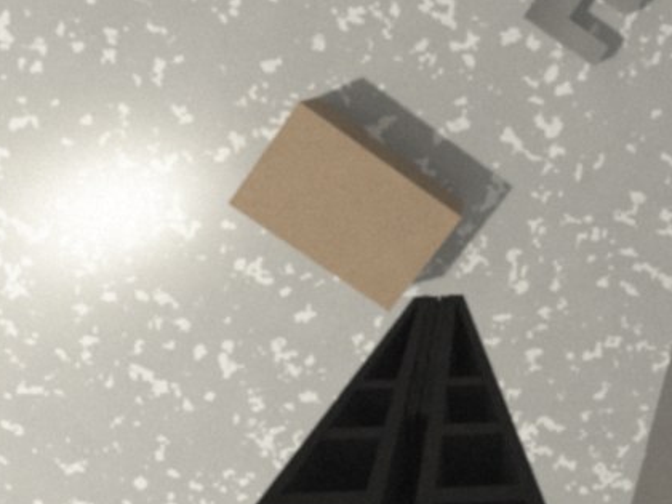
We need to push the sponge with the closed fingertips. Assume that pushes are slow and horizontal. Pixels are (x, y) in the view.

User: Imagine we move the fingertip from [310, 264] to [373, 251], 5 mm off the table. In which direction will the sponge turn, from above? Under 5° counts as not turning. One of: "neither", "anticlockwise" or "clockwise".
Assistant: anticlockwise

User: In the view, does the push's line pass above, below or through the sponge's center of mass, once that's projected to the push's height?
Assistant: Below it

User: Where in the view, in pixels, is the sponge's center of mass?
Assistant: [352, 202]

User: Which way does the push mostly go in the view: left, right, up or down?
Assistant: right
